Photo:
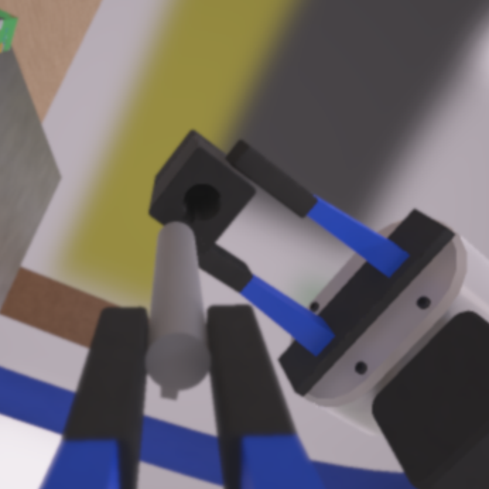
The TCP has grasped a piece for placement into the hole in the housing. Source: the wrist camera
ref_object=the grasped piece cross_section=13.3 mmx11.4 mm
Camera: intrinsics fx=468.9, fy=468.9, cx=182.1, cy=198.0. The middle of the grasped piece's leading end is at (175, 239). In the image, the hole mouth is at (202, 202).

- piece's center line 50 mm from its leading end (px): (177, 319)
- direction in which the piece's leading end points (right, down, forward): [-0.02, -0.24, 0.97]
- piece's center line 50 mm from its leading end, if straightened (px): (177, 319)
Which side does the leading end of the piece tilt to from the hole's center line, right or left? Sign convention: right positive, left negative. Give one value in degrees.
0.0
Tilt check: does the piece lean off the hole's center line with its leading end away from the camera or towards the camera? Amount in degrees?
0.0 degrees
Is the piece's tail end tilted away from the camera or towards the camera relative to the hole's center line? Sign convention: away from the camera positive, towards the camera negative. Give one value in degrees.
0.0
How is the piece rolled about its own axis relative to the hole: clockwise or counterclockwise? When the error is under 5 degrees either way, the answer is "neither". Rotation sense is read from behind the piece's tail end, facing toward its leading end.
counterclockwise
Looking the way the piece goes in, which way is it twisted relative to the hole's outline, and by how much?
Counterclockwise, 24.1°
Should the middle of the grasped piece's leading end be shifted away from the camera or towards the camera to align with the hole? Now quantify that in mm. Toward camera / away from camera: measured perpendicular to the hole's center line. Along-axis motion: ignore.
towards, 9.2 mm
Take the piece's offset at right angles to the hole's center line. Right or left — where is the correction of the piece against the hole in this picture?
Right
